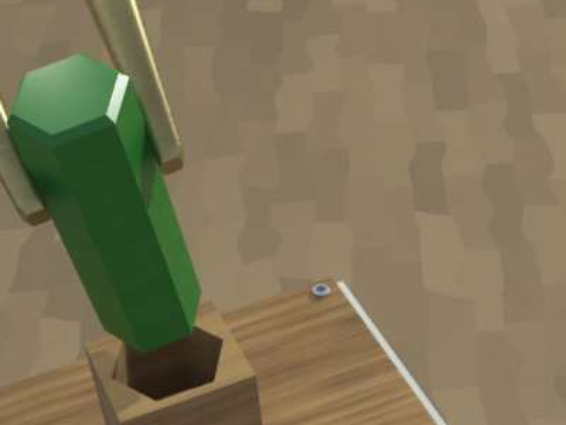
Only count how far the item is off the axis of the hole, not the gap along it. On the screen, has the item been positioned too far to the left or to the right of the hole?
It has been positioned too far to the left.
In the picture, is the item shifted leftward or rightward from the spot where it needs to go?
It's shifted leftward.
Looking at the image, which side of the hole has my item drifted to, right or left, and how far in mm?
Left, 0.8 mm
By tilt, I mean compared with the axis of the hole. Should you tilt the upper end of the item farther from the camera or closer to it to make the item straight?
farther
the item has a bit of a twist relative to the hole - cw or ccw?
cw
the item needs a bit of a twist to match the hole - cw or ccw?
ccw
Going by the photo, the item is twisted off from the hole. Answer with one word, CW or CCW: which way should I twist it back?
CCW
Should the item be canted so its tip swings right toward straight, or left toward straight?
Left
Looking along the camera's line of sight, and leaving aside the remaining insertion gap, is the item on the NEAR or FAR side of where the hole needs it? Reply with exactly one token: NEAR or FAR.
FAR
